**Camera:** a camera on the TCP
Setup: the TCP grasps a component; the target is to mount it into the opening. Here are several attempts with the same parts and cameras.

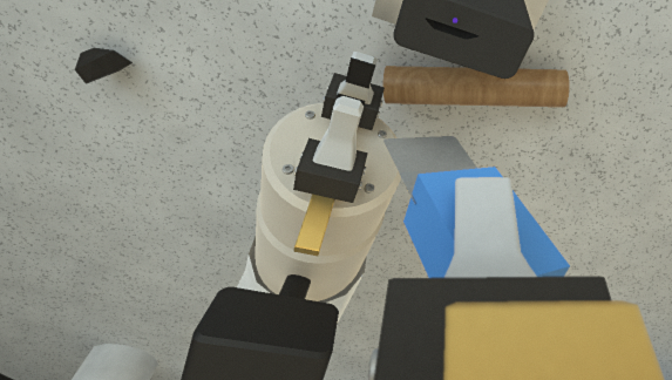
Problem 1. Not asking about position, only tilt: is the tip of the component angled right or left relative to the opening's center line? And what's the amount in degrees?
26 degrees left
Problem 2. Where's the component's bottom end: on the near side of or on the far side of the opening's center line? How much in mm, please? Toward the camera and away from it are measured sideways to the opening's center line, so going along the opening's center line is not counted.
4.5 mm to the far side
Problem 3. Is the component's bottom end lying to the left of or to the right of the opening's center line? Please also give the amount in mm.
6.7 mm left
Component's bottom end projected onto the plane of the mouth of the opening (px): (433, 39)

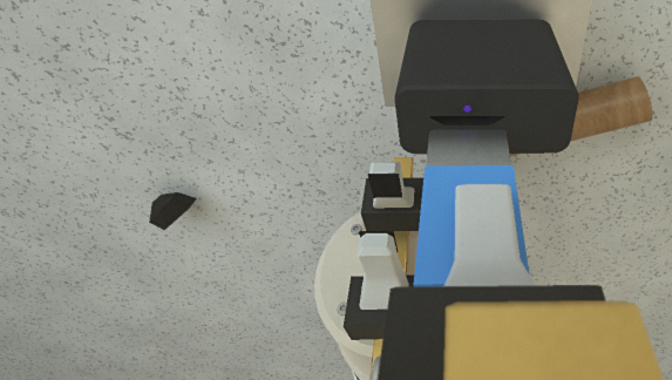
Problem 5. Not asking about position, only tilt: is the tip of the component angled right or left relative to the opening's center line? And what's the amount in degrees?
0 degrees
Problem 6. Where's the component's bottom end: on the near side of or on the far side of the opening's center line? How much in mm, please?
0.0 mm
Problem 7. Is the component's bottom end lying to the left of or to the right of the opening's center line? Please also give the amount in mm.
0.0 mm
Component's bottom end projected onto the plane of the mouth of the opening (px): (467, 120)

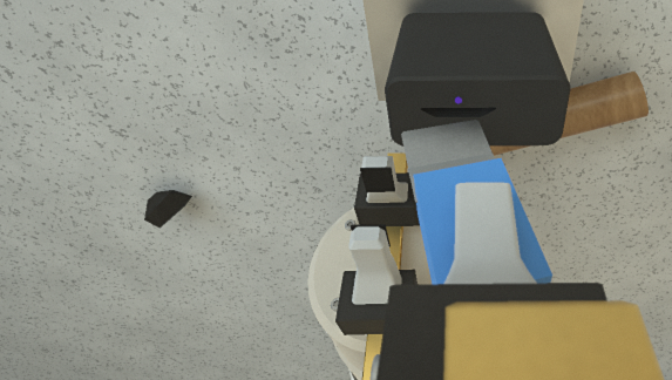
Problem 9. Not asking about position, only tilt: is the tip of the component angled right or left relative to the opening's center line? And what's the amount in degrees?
14 degrees left
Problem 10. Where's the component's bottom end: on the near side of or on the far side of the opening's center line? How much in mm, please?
0.2 mm to the near side
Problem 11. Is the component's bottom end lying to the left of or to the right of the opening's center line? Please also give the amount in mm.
5.0 mm left
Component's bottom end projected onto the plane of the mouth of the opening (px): (441, 111)

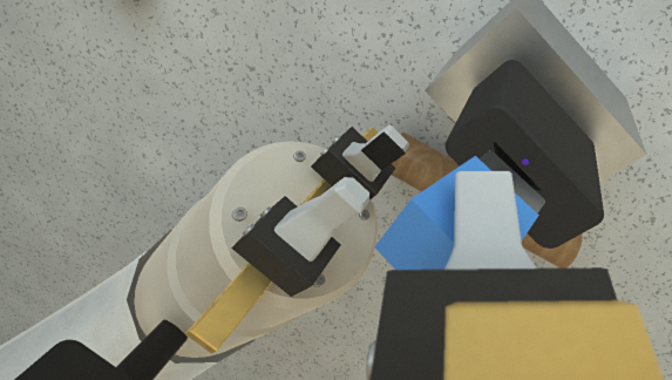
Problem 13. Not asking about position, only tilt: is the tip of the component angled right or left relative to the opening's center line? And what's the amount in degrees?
15 degrees right
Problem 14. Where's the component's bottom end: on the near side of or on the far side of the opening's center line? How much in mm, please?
2.1 mm to the near side
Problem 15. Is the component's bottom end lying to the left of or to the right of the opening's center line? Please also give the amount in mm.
0.7 mm right
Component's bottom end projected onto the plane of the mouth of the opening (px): (517, 163)

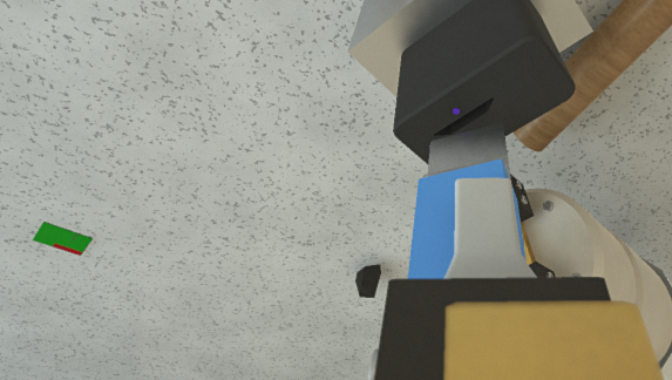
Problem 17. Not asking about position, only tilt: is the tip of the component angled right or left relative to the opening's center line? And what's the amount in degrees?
3 degrees right
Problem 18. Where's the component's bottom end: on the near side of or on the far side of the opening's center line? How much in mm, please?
0.1 mm to the near side
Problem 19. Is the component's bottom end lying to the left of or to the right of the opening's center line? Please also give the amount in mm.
0.1 mm right
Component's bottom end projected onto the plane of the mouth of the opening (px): (466, 119)

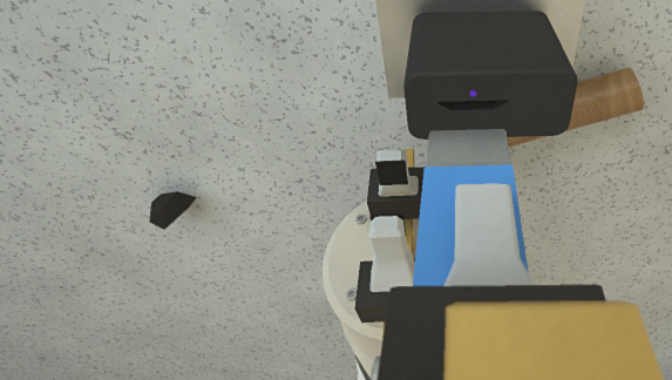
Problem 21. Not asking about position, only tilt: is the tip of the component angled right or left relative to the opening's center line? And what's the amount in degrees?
2 degrees right
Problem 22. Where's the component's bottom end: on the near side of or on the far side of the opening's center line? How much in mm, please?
0.3 mm to the near side
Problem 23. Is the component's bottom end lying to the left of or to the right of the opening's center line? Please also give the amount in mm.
2.2 mm left
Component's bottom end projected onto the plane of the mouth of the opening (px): (465, 105)

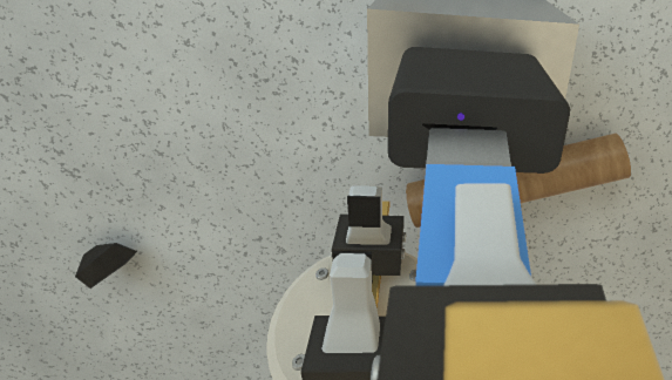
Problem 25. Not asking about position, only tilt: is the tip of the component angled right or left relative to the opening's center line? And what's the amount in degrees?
3 degrees right
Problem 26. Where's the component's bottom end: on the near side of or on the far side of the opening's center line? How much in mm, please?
0.8 mm to the near side
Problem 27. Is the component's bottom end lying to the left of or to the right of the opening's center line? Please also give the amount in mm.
2.2 mm right
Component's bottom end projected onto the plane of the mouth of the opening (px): (467, 127)

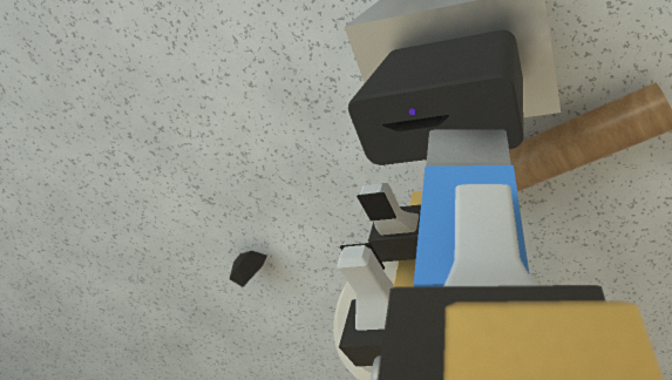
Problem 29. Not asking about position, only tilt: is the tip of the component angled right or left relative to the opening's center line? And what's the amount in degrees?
10 degrees left
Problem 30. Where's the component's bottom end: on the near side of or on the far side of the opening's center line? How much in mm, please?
8.5 mm to the near side
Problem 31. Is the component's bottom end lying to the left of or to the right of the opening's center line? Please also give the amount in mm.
15.1 mm right
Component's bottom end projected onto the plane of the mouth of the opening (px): (471, 117)
